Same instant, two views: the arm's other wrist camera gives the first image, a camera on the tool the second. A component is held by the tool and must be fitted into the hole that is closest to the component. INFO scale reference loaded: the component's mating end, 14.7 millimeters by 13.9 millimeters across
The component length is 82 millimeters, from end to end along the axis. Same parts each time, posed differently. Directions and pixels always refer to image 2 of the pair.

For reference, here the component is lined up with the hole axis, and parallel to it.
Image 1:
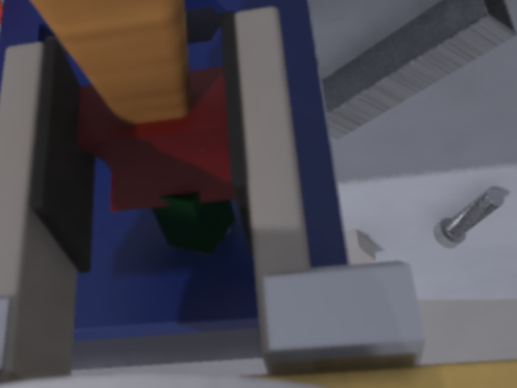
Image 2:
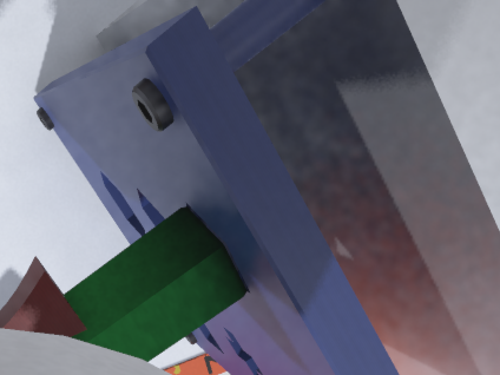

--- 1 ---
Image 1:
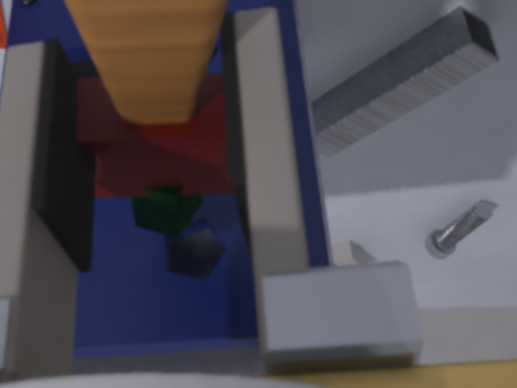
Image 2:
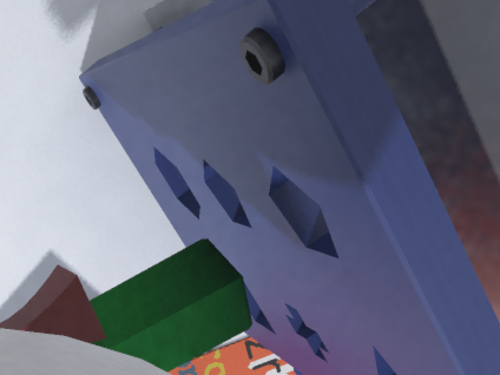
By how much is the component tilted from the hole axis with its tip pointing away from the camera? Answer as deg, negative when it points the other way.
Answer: +9
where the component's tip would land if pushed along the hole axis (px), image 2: [297, 233]
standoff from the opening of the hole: 0.012 m

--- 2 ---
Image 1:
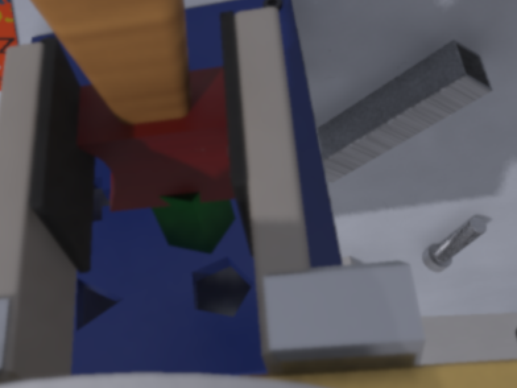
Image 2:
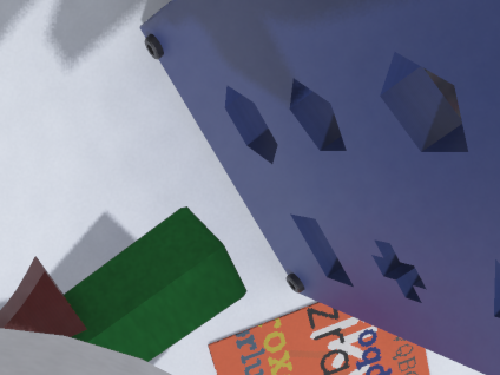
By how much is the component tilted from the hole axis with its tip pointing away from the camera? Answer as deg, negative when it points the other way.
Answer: 0
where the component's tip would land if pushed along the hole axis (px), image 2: [411, 110]
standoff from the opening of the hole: 0.028 m
